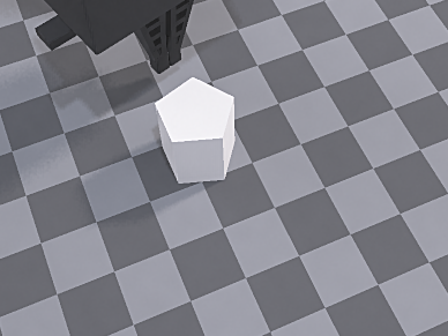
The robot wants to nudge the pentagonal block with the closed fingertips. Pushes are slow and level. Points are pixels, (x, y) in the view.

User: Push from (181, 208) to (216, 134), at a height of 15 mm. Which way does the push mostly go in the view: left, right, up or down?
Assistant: up

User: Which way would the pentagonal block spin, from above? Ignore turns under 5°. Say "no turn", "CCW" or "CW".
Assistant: CCW
